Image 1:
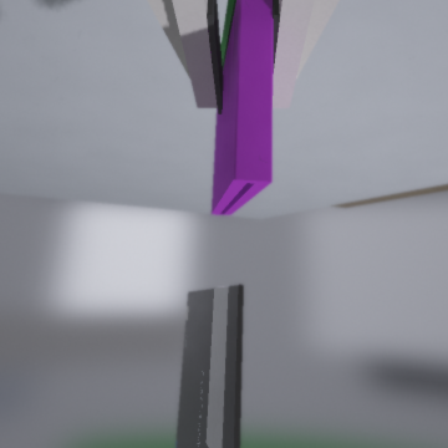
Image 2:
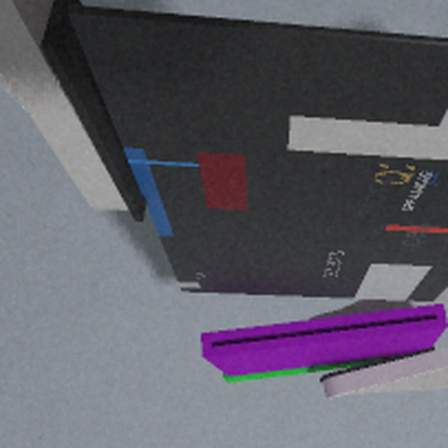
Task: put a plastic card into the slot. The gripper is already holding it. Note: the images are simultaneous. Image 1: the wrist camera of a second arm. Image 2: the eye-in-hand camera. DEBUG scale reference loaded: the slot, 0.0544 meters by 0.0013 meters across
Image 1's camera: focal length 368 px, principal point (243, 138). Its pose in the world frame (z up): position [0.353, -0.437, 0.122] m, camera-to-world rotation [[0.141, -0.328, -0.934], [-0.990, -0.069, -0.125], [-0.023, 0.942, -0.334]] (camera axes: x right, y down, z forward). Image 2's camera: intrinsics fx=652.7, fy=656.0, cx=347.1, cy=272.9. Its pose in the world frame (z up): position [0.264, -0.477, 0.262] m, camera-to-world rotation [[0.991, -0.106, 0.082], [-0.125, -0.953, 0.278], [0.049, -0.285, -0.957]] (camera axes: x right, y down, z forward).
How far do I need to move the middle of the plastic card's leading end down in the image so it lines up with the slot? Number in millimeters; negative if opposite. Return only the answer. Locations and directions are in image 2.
4.1

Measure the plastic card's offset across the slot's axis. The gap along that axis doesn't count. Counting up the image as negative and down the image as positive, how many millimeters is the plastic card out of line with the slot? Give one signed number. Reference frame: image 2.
-4.1 mm

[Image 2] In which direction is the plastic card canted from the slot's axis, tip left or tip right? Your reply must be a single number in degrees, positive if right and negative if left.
-7.0

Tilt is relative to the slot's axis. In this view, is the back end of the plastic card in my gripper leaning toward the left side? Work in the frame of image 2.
No

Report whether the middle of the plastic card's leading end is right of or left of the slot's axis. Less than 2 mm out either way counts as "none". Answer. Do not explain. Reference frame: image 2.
left

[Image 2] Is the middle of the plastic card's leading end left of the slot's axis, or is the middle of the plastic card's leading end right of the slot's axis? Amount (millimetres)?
left, 2.6 mm

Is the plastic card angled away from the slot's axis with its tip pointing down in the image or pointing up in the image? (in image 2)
down

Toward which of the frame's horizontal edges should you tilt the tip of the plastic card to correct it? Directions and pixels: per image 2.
Toward the top edge

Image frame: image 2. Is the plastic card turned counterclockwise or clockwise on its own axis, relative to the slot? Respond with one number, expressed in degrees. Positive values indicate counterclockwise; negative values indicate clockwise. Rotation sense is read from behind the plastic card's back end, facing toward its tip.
-7.6

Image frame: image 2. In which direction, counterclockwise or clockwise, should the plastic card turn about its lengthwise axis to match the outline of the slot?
counterclockwise
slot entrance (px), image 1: (231, 203)
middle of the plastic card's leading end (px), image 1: (207, 288)
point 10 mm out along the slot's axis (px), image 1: (230, 250)
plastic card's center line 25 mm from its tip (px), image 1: (198, 433)
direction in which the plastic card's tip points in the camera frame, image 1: [0.02, -0.91, 0.41]
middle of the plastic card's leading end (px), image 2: (310, 295)
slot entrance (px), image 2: (324, 330)
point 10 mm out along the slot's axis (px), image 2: (323, 321)
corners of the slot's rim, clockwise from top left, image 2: (215, 341), (431, 314), (432, 319), (215, 346)
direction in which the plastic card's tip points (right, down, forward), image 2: [-0.13, 0.31, 0.94]
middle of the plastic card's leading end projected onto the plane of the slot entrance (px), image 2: (314, 313)
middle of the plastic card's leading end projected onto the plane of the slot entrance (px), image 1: (211, 203)

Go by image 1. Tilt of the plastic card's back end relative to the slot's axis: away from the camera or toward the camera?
toward

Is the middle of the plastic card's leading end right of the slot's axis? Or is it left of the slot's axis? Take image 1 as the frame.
left

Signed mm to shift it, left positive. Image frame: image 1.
-4.5 mm
